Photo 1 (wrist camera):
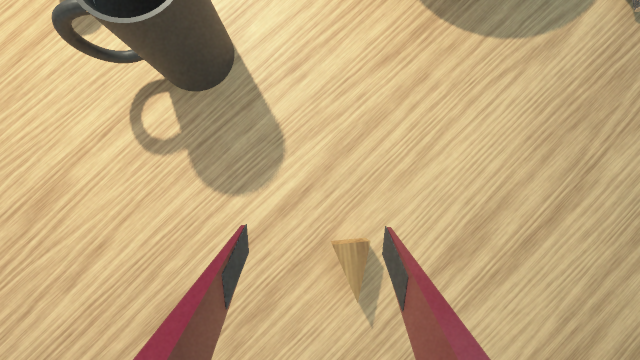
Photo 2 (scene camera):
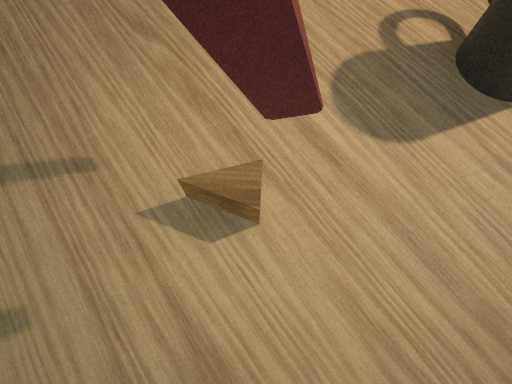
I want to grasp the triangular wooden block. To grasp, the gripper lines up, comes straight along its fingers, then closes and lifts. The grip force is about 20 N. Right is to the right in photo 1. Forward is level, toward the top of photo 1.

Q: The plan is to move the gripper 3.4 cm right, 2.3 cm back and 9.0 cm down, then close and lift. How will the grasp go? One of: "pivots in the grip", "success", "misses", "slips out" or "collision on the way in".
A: success

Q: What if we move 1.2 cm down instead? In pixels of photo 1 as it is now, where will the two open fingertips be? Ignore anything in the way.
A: [252, 236] and [378, 237]

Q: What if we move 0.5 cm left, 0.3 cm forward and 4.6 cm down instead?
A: [256, 226] and [361, 228]

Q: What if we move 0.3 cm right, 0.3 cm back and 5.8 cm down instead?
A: [269, 234] and [369, 235]

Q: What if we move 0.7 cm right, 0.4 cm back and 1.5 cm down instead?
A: [264, 242] and [389, 244]

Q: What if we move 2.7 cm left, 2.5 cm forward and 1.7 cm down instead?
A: [211, 193] and [332, 195]

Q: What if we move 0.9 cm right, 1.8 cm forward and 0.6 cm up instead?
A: [262, 205] and [402, 207]

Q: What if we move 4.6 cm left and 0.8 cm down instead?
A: [170, 237] and [300, 238]

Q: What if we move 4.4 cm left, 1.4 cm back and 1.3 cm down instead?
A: [177, 260] and [303, 261]
